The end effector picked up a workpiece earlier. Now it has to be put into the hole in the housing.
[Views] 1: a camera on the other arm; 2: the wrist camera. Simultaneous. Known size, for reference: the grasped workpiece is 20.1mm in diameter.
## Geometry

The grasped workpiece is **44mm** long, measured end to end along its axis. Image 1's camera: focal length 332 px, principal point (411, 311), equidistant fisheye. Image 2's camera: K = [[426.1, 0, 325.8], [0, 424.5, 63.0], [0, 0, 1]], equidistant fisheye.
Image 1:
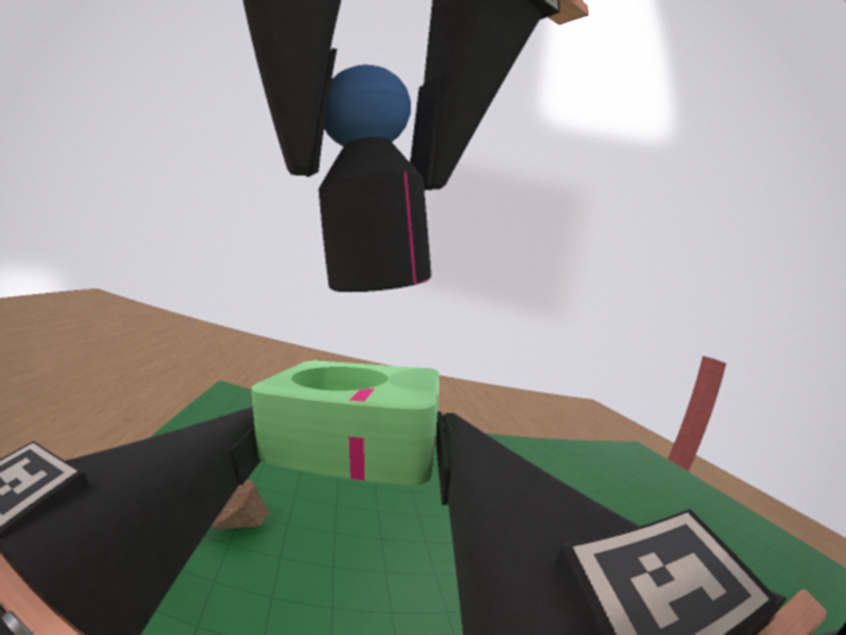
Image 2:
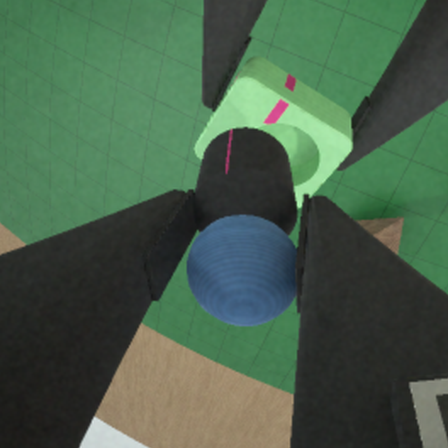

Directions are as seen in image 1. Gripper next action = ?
Swing the workpiece's tail end 8° right and 10° farther from the camera, pivoting on its leading end. Move the workpiece 0.0083 m left and 0.0091 m farther from the camera. Then guide it straight in.
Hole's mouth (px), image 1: (339, 376)
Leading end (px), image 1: (380, 282)
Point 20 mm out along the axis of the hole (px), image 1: (340, 287)
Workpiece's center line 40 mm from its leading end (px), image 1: (363, 86)
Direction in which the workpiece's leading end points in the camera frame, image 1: [0.09, 0.97, 0.23]
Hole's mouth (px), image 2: (280, 157)
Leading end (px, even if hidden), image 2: (245, 166)
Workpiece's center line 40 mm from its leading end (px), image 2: (244, 291)
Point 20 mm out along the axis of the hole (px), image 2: (270, 202)
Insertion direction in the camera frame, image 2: [0.03, -0.36, 0.93]
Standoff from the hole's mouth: 0.0210 m
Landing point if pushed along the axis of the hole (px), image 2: (261, 121)
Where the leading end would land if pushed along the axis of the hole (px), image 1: (378, 388)

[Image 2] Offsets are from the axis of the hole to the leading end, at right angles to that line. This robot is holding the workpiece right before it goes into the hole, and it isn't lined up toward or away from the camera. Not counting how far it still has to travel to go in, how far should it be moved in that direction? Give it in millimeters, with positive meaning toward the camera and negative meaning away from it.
-9.4 mm
